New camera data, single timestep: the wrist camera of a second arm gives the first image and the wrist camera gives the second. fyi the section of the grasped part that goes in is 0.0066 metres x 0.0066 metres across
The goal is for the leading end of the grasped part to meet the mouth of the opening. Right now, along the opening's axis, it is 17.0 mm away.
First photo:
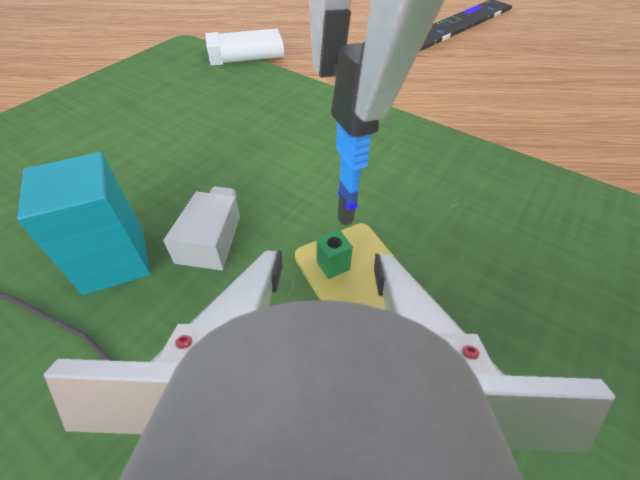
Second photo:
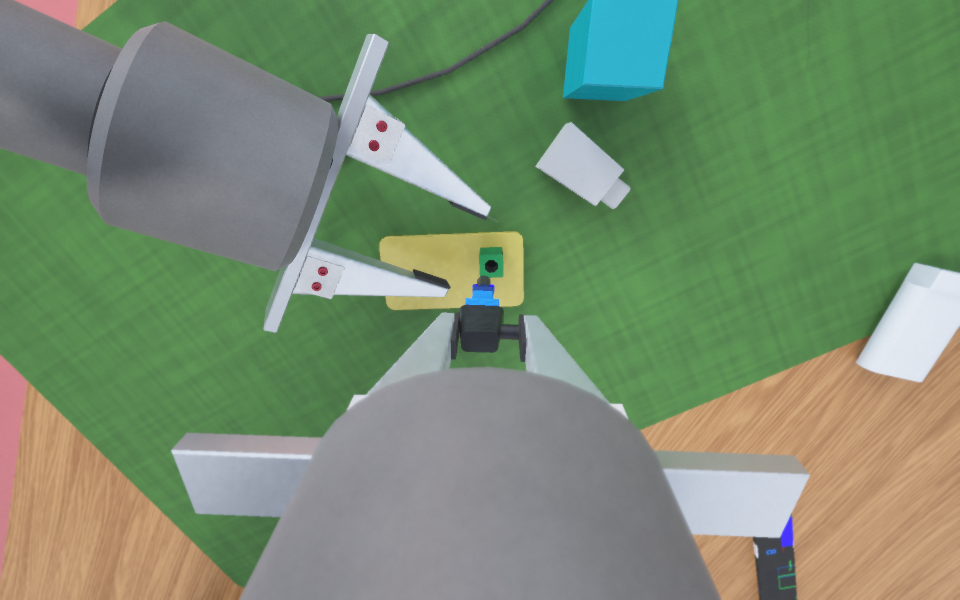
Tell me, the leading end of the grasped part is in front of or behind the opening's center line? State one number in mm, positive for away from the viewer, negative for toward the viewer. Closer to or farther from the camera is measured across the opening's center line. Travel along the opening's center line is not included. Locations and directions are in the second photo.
+3
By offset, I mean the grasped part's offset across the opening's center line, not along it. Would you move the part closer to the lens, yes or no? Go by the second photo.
Yes
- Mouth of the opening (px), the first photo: (334, 242)
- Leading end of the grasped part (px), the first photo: (345, 220)
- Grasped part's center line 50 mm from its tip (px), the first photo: (354, 113)
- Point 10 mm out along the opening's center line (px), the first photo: (335, 227)
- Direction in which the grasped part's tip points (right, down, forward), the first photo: [-0.01, 0.65, 0.76]
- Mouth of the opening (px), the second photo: (491, 266)
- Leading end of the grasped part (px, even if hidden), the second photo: (483, 281)
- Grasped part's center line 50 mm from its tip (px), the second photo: (481, 320)
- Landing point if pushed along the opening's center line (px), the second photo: (484, 271)
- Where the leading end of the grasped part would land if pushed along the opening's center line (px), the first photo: (343, 245)
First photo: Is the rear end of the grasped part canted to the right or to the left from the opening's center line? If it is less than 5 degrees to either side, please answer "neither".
neither
